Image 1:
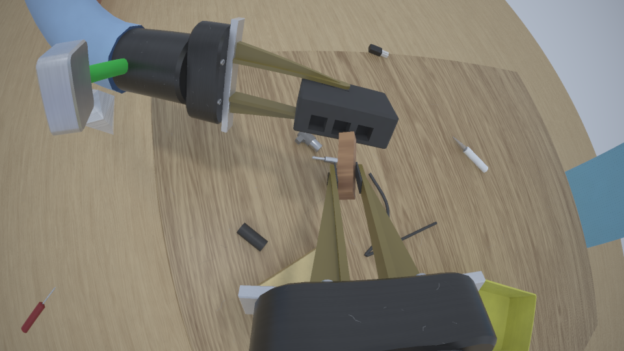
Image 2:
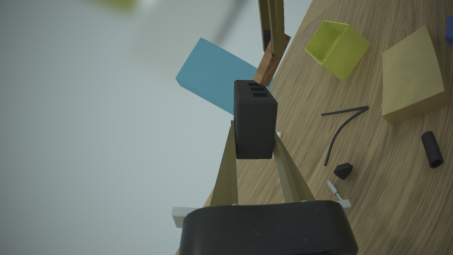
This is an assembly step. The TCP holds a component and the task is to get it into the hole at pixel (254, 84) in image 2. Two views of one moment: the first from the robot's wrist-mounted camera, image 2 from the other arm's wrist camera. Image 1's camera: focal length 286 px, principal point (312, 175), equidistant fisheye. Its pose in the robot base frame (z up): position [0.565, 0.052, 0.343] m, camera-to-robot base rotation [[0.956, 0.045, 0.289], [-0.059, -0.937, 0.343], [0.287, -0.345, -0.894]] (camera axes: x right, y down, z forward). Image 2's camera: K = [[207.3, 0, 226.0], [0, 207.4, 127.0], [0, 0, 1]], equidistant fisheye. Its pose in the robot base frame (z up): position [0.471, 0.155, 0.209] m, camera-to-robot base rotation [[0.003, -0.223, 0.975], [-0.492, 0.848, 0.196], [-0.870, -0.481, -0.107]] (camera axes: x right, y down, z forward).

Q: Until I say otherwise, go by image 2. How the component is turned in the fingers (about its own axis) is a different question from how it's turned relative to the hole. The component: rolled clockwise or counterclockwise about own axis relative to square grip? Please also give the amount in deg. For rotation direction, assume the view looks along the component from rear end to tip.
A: Counterclockwise, 15°
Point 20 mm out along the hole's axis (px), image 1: (367, 148)
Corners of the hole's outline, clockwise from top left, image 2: (247, 83), (260, 83), (262, 86), (249, 85)
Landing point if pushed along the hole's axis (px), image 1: (347, 133)
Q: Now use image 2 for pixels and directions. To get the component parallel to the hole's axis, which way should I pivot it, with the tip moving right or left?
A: Right
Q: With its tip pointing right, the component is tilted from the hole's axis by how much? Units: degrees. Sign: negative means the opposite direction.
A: -21
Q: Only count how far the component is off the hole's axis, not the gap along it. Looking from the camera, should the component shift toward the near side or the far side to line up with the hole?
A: Far side
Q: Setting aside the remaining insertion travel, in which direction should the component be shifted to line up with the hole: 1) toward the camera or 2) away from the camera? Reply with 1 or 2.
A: 2
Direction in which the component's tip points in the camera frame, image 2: [-0.37, 0.84, 0.40]
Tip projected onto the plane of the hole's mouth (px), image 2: (260, 87)
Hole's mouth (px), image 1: (363, 133)
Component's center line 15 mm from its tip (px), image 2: (267, 67)
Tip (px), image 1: (347, 136)
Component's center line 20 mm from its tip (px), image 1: (347, 160)
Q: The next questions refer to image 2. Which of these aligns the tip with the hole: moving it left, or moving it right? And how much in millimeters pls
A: Left, 4.9 mm
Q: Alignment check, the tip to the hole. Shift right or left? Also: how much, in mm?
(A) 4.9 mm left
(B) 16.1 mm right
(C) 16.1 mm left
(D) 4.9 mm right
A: A
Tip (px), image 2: (260, 83)
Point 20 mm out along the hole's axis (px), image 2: (255, 62)
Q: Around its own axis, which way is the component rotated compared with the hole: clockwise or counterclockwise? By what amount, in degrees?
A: Counterclockwise, 27°
